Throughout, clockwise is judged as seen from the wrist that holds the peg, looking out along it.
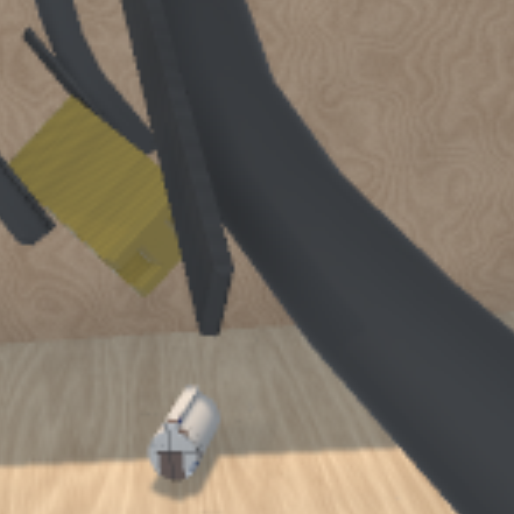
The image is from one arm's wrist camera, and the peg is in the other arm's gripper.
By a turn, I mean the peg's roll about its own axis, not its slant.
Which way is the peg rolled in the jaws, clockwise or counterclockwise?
clockwise
